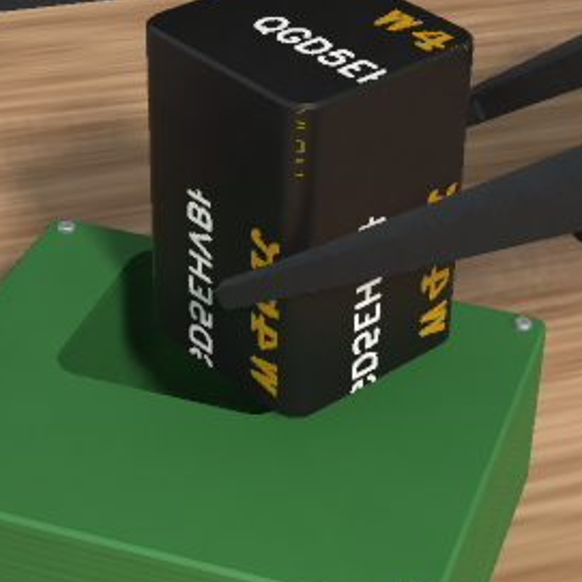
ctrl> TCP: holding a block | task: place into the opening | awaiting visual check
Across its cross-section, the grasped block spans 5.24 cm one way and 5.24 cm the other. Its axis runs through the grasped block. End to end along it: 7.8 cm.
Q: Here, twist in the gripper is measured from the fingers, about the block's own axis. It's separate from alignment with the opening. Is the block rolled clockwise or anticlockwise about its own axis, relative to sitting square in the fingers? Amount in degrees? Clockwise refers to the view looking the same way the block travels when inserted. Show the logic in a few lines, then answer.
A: Across its leading end, its midline runs from (218, 371) to (379, 290)
Square in the fingers, that would run from (252, 387) to (347, 276)
So it's rolled about 22° clockwise
Answer: Clockwise, 22°

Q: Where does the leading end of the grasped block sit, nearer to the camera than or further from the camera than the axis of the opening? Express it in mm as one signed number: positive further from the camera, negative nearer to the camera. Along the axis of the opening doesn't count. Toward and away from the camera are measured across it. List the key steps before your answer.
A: Leading end at (302, 329), opening at (203, 327)
Gap along the axis ≈ 0.9 mm
Pushed straight in, it lands at (302, 332)
Its miss has a component of 4.7 px nearer to the camera
Scale that way ≈ 2.49 px/mm
Offset = 4.7 / 2.49 = 1.9 mm
Answer: -1.9

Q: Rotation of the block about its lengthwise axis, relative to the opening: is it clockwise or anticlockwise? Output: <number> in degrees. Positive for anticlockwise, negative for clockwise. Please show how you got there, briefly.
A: Across its leading end, its midline runs from (218, 371) to (379, 290)
Matched to the opening, that would run from (265, 391) to (335, 273)
So it's rolled about 29° clockwise
Answer: -29

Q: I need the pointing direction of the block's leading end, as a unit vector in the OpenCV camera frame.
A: [-0.05, 0.82, 0.57]

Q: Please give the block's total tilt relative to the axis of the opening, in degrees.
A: 0°

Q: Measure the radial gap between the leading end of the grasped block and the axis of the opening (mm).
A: 23.1 mm
